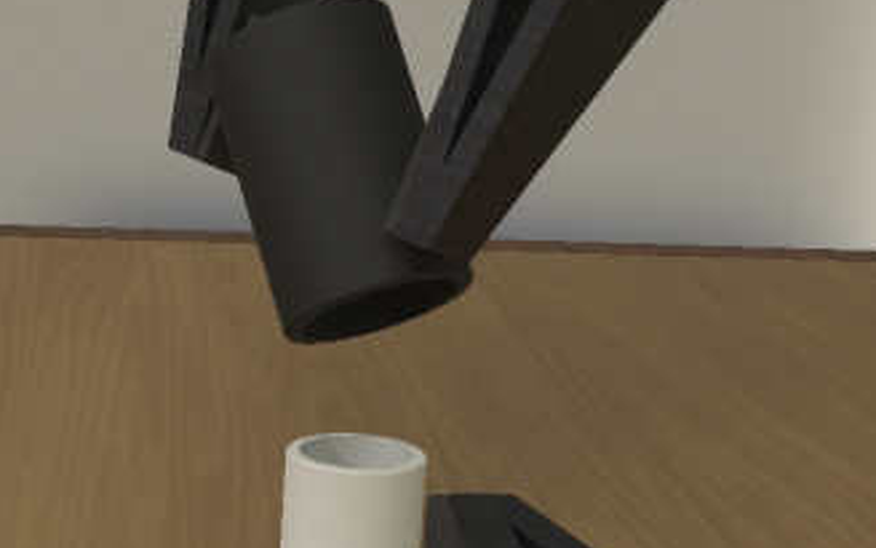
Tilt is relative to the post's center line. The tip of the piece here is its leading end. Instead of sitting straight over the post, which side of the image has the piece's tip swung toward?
Right

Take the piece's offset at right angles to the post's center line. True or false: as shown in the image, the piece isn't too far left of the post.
True

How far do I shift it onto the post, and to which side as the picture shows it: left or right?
1.1 mm to the left

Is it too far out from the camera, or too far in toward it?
Too far in toward the camera, 5.7 mm.

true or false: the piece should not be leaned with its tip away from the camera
false

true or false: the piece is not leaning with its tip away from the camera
true
